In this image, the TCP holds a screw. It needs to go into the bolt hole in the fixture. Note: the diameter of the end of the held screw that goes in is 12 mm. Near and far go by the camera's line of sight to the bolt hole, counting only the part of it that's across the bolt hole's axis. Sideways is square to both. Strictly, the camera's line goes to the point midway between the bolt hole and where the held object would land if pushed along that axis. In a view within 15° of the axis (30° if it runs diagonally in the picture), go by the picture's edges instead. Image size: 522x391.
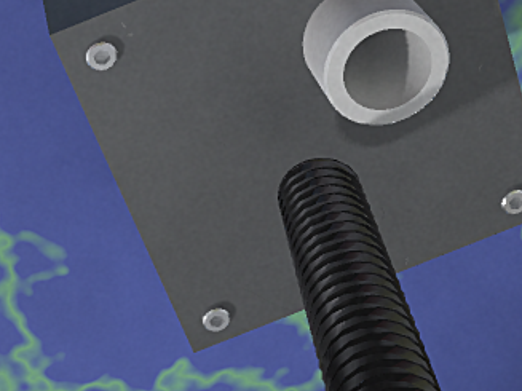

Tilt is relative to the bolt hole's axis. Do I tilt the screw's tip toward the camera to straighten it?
Yes.

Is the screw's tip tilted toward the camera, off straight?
No.

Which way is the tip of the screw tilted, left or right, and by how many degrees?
Right, 6 degrees

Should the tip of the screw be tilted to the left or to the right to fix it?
The tip should be tilted to the left.

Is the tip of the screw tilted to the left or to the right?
The tip is tilted to the right.

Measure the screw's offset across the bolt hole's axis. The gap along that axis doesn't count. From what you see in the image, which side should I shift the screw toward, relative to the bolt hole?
The right

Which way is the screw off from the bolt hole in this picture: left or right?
left

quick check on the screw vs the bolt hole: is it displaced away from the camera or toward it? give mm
away from the camera, 11 mm

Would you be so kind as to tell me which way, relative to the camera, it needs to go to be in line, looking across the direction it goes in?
Toward the camera
